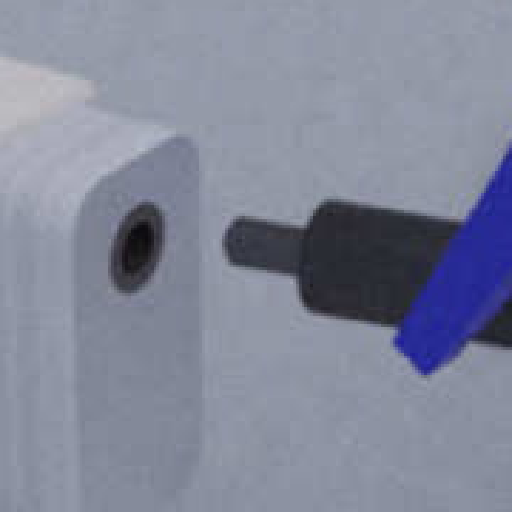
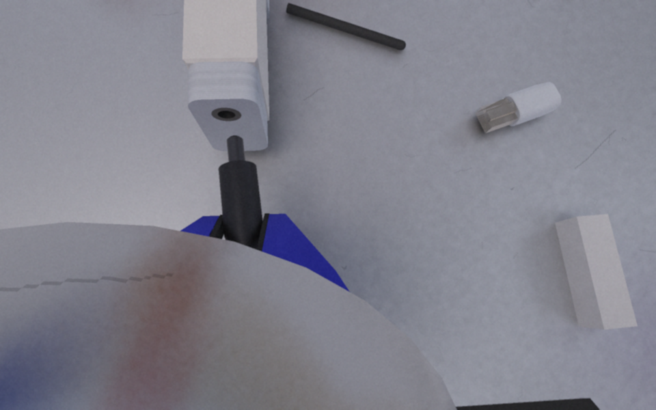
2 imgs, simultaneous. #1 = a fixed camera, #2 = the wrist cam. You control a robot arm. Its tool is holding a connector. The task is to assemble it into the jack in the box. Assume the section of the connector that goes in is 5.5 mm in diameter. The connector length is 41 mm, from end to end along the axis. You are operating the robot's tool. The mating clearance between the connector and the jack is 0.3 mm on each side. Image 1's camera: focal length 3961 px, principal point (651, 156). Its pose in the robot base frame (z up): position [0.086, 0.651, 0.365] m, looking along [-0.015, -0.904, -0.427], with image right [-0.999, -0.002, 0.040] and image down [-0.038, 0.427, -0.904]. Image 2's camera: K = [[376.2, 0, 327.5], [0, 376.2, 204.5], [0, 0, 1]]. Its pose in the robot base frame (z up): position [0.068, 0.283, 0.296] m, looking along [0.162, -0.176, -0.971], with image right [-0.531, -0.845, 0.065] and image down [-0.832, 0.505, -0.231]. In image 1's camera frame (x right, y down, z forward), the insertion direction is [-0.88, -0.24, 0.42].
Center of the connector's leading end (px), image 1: (231, 239)
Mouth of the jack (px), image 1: (137, 248)
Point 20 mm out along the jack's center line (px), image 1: (295, 295)
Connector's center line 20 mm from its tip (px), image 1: (400, 269)
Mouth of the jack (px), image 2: (226, 114)
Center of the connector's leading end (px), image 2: (234, 138)
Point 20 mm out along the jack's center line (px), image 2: (226, 169)
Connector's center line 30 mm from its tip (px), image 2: (243, 223)
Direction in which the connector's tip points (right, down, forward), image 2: [-0.16, -0.95, 0.27]
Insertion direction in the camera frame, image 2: [-0.06, -0.97, 0.23]
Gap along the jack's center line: 9.9 mm
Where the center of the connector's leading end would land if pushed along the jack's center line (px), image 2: (234, 111)
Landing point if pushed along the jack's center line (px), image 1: (154, 216)

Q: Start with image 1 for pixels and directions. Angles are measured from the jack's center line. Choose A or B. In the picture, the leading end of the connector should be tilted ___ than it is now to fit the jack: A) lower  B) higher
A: B

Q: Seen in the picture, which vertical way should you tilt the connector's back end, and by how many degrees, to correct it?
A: Down, 6°

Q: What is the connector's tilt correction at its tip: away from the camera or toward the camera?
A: The tip needs 3° away from the camera.

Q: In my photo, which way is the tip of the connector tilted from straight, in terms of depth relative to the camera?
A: Toward the camera

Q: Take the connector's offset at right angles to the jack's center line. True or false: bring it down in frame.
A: True

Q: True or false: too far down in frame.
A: False

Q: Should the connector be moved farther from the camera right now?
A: No

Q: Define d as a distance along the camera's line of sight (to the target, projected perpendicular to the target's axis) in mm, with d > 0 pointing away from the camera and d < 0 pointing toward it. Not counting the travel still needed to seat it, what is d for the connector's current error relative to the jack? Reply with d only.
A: 1.4
